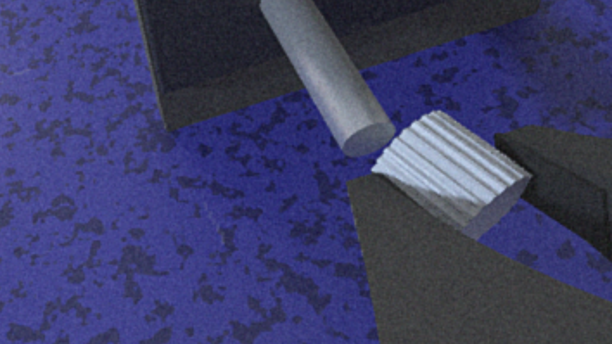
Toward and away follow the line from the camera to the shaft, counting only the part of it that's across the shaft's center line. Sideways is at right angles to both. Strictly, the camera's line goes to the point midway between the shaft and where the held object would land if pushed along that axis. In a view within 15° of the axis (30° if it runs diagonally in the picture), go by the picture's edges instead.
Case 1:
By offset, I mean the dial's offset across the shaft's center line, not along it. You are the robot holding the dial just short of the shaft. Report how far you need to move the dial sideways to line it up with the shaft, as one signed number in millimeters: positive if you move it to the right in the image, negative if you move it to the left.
-4.1 mm

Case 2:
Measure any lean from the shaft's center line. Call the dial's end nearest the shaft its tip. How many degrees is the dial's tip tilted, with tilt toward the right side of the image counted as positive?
-19°

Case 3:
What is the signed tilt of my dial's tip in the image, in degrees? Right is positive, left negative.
-19°
